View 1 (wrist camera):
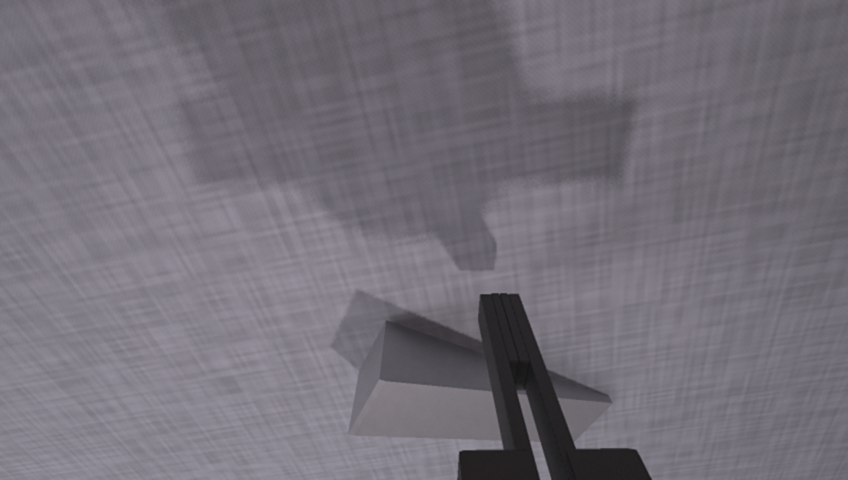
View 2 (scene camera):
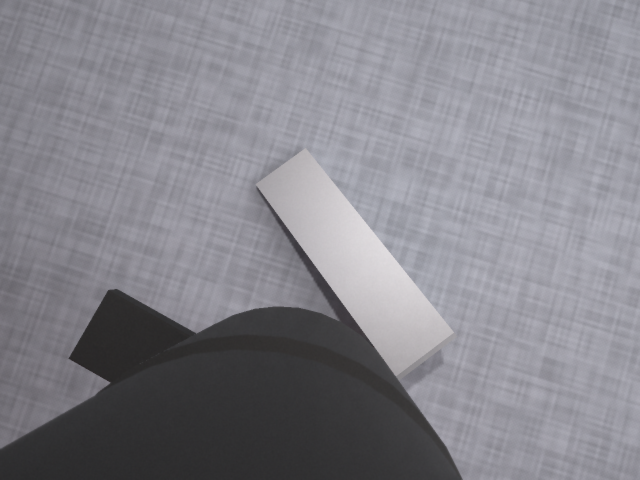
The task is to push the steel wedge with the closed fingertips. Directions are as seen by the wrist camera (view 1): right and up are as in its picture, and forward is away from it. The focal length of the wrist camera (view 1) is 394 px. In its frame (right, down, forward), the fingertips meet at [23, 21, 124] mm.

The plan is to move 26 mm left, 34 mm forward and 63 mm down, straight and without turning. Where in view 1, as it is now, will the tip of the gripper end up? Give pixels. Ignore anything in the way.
[416, 448]

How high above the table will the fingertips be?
16 mm

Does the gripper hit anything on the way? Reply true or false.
true

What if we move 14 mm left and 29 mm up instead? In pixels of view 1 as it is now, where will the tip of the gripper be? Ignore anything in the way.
[453, 213]

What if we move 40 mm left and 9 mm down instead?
[371, 334]

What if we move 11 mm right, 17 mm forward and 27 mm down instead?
[519, 374]

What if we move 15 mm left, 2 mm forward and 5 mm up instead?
[449, 289]

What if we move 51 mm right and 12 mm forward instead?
[638, 299]
